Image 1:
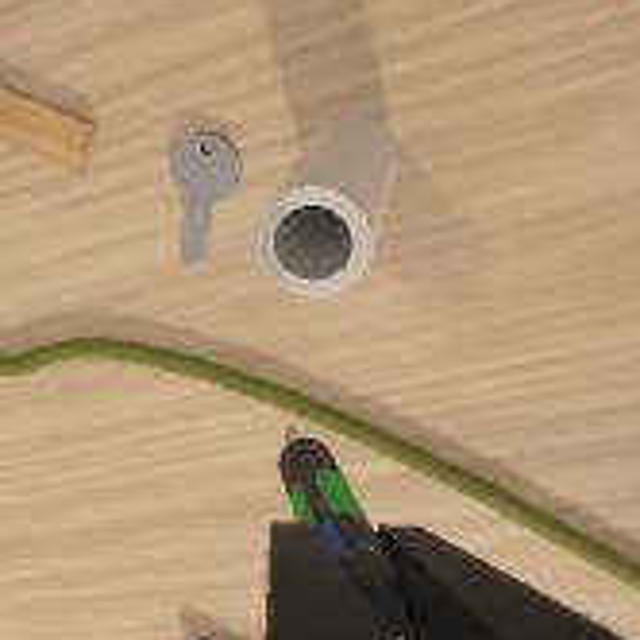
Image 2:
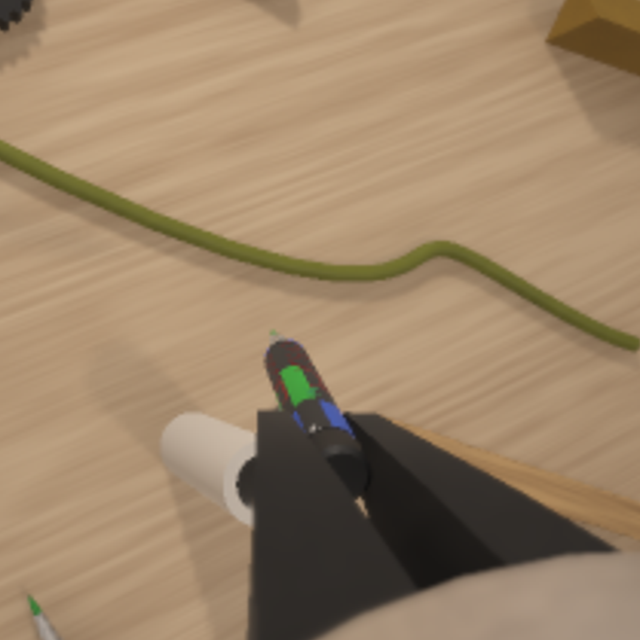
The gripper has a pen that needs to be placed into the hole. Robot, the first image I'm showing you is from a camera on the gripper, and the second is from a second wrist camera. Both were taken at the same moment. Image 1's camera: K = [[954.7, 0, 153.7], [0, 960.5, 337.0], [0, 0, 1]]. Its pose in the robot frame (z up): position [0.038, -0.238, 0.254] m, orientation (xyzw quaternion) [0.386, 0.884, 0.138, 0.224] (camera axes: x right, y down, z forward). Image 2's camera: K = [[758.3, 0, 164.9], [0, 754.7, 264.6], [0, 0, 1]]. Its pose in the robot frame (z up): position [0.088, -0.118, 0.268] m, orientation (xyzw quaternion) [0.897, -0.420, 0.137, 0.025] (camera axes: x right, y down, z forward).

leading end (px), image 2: [272, 332]
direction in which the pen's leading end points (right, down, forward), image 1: [0.01, -0.19, 0.98]
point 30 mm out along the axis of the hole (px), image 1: [288, 299]
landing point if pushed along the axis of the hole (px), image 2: [268, 332]
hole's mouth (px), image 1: [312, 243]
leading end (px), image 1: [289, 427]
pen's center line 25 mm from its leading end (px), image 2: [285, 359]
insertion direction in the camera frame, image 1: [0.29, -0.42, 0.86]

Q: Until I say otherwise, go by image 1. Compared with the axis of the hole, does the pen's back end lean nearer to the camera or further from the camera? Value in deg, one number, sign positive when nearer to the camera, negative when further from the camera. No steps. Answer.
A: 19

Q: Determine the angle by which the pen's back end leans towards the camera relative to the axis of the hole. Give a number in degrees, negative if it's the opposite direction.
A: 19

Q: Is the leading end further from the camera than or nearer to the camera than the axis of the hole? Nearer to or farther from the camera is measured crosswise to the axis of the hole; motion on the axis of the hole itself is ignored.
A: further

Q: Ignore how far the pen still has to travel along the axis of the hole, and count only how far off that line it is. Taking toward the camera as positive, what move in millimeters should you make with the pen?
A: 41.5 mm
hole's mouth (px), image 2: [263, 483]
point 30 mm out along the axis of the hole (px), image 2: [312, 509]

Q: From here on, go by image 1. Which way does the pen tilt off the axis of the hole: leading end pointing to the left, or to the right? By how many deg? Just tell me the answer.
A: 11° left

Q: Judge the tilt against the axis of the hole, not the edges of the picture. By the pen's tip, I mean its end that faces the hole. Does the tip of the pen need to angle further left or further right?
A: Further right
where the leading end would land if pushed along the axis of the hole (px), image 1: [291, 420]
